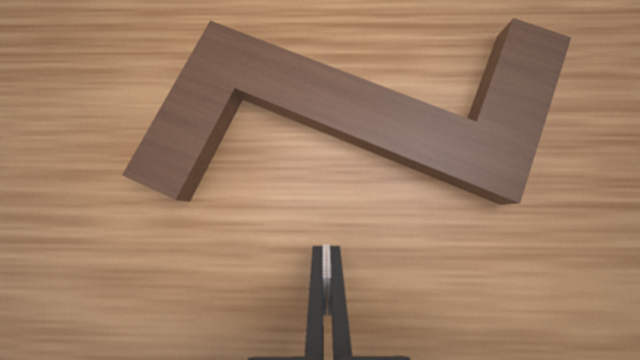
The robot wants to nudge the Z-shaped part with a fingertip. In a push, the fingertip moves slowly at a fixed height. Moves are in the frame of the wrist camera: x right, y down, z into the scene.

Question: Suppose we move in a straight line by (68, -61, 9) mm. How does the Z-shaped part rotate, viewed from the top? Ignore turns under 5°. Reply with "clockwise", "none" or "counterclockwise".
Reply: counterclockwise

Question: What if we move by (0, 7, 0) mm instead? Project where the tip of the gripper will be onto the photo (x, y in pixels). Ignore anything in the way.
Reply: (326, 280)
